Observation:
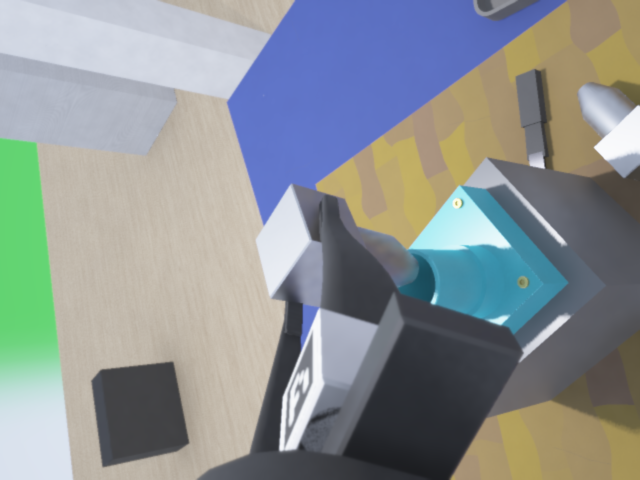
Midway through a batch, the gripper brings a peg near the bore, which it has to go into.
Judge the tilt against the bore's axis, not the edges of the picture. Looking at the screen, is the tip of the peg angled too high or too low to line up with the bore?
Too low

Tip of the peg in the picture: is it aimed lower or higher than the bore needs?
lower

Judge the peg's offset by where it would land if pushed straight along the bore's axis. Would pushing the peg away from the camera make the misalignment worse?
No

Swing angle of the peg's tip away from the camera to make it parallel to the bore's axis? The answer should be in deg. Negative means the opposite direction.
6

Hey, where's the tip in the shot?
(409, 270)

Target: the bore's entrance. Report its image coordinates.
(411, 283)

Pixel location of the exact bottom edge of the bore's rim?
(412, 314)

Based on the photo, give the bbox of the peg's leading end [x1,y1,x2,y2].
[400, 256, 418, 283]

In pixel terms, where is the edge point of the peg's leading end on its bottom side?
(408, 283)

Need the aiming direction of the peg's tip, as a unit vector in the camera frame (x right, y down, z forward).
[0.84, 0.21, 0.50]

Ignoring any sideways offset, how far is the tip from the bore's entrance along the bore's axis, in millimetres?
2.5 mm

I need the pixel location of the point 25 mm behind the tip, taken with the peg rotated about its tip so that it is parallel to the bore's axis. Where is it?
(359, 270)

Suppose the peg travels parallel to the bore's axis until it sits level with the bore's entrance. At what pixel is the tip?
(414, 270)

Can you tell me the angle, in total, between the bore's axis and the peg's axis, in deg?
12
